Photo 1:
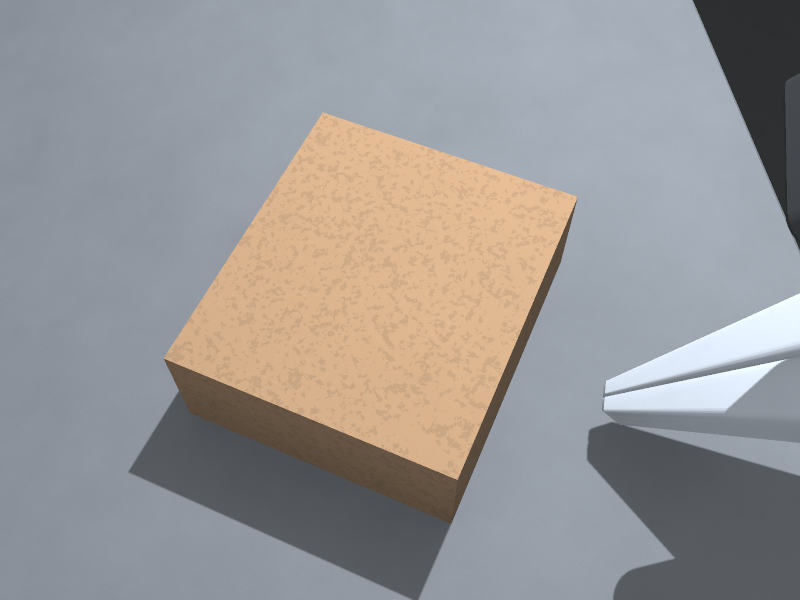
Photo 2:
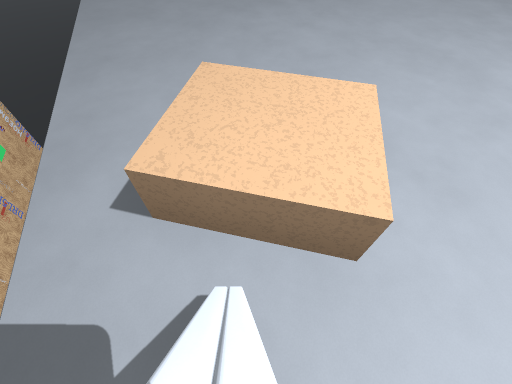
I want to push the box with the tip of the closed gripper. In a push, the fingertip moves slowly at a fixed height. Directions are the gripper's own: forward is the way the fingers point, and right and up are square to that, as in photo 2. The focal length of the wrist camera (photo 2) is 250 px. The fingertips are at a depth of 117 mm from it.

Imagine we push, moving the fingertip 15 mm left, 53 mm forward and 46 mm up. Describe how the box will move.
It slides, and turns clockwise by about 15° (seen from above).
